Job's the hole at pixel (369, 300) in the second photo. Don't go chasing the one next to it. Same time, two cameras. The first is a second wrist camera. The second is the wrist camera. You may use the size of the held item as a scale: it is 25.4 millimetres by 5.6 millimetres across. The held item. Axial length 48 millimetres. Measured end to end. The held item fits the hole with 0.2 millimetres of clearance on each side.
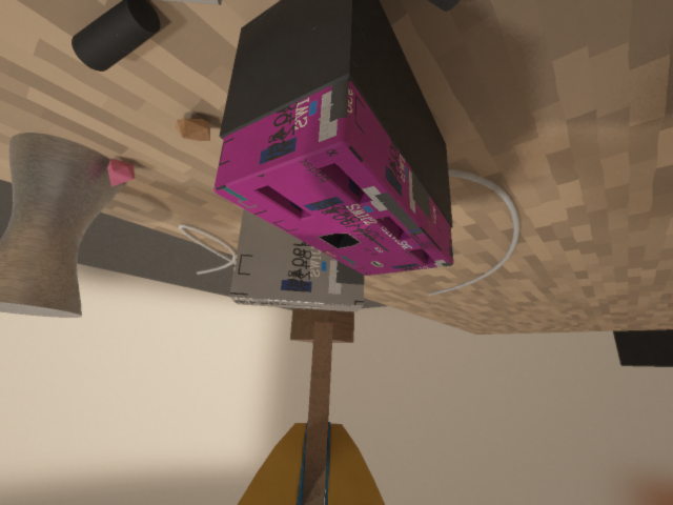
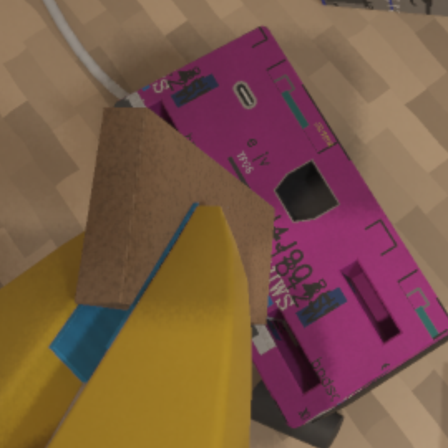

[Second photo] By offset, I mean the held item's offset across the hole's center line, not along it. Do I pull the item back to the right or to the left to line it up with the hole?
right
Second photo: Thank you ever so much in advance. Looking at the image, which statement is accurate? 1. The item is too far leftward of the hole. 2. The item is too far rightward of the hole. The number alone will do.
1
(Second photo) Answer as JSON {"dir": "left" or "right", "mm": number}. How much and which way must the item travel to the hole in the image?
{"dir": "right", "mm": 17}
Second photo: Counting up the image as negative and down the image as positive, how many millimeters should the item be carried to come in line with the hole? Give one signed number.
+3 mm
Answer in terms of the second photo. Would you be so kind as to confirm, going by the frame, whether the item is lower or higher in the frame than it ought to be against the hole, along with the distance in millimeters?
Higher, 3 mm
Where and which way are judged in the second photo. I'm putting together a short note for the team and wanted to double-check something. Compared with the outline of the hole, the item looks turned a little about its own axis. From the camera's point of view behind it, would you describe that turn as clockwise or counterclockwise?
Clockwise
